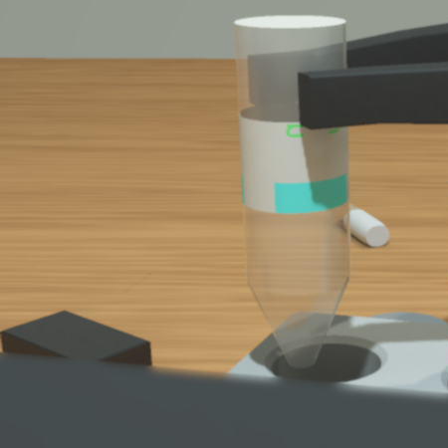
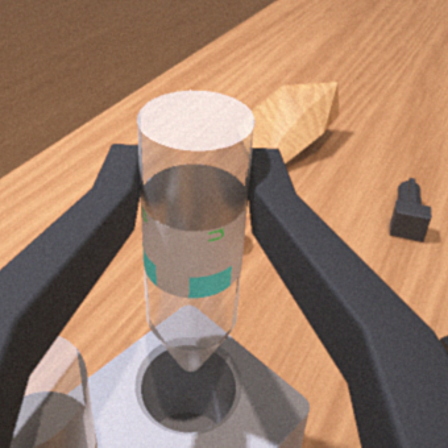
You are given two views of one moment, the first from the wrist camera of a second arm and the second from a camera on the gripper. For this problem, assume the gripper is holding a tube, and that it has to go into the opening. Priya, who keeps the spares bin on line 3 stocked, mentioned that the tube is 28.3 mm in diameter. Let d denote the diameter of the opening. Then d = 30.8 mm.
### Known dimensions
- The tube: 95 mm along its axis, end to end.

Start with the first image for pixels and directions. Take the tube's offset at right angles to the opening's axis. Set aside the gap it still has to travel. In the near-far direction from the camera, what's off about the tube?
It's too near the camera.

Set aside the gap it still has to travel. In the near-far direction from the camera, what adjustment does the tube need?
Move it farther from the camera.

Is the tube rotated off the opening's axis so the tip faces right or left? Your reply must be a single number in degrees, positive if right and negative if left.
0

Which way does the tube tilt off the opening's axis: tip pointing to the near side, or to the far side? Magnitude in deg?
0 degrees

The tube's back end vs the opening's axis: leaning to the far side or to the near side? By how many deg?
0 degrees
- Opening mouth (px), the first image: (326, 358)
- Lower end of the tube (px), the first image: (301, 362)
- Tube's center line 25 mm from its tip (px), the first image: (298, 277)
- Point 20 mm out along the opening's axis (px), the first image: (324, 291)
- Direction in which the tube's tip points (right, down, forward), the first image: [-0.01, 0.97, 0.25]
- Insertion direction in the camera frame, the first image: [0.00, 0.97, 0.25]
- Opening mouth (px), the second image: (188, 382)
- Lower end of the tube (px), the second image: (190, 362)
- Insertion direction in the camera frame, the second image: [-0.03, 0.85, 0.53]
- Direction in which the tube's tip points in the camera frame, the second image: [-0.03, 0.84, 0.54]
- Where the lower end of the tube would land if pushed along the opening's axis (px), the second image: (190, 362)
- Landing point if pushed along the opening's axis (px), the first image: (301, 363)
